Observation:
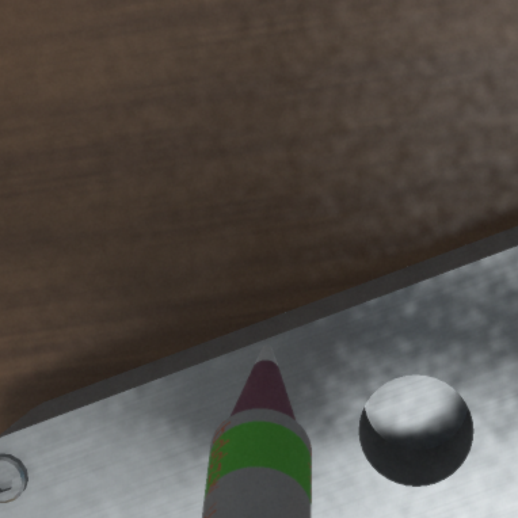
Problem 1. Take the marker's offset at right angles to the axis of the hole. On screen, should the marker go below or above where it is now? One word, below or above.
below
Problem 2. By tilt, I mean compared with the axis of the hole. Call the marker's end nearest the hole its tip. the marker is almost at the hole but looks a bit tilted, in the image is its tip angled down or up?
its tip is angled up.
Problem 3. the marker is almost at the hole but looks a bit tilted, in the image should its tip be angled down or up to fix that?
its tip should be angled down.
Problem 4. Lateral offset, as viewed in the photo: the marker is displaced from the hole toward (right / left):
Left
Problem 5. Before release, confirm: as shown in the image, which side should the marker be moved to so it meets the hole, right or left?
Right
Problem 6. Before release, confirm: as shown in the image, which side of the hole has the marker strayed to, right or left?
Left
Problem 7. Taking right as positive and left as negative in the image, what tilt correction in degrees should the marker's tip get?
4°
